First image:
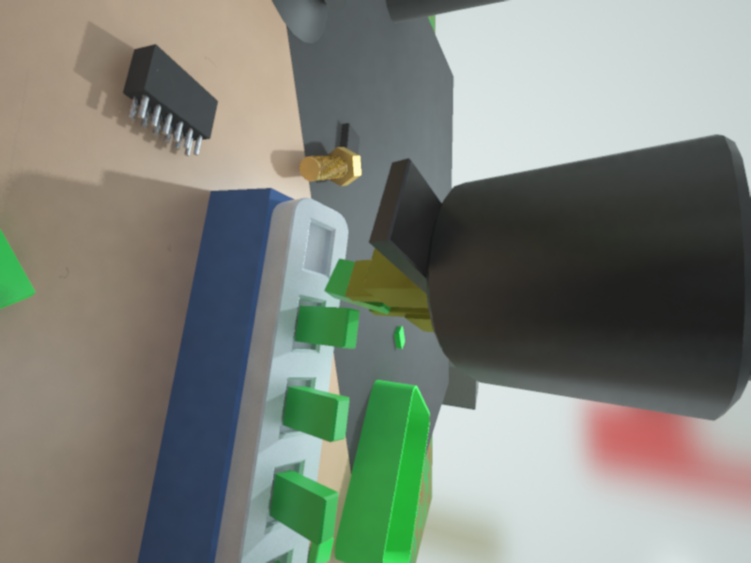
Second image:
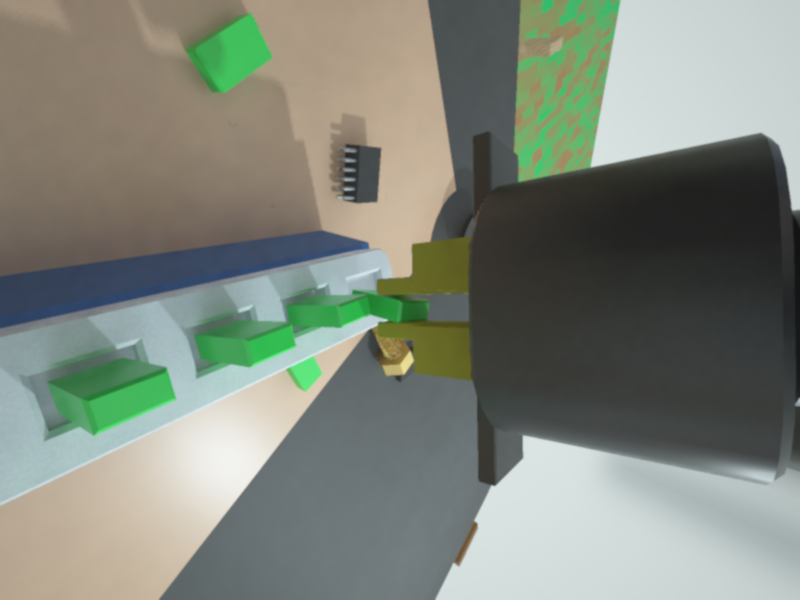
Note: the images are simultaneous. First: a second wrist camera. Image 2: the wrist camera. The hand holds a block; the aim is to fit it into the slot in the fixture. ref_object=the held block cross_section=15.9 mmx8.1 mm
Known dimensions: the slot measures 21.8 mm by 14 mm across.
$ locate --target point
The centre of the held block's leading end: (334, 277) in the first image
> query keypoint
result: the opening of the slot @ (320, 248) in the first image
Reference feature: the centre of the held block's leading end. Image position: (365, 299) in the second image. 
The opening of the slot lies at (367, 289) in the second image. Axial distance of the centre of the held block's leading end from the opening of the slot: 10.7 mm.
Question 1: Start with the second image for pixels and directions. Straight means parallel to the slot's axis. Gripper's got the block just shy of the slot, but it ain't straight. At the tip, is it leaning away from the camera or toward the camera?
Away
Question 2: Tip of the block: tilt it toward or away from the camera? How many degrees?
Toward, 10°
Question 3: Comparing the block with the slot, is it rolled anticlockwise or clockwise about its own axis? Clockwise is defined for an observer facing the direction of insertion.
clockwise
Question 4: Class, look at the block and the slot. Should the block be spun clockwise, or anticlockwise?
anticlockwise
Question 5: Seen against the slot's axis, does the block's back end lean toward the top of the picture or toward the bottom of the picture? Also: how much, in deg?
9 degrees down
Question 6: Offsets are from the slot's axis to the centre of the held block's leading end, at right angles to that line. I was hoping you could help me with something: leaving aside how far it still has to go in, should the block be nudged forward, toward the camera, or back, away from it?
back
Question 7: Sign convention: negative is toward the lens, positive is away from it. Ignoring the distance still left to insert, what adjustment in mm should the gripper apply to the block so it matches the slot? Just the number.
13
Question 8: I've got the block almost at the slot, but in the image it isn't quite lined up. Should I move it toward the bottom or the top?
top
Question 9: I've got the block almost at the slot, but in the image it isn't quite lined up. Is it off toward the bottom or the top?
bottom
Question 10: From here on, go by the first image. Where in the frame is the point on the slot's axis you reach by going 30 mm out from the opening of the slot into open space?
(371, 243)
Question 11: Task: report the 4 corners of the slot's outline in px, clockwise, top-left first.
(312, 221), (333, 230), (327, 275), (305, 268)
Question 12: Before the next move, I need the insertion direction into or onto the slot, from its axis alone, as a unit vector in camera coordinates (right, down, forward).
[-0.80, 0.01, 0.60]
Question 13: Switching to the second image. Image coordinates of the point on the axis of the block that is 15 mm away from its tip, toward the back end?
(388, 304)
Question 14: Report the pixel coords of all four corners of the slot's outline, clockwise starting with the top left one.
(348, 280), (379, 270), (384, 298), (354, 310)
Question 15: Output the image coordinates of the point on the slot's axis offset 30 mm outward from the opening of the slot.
(420, 287)
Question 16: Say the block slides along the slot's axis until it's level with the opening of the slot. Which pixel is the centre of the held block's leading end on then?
(347, 299)
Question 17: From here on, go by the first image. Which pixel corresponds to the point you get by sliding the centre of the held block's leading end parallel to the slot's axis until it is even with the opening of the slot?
(317, 278)
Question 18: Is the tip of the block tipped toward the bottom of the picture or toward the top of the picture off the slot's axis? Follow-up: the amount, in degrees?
13 degrees up
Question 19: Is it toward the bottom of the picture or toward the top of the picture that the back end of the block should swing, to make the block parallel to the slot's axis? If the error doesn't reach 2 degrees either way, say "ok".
up
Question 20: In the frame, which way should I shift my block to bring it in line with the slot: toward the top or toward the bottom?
top
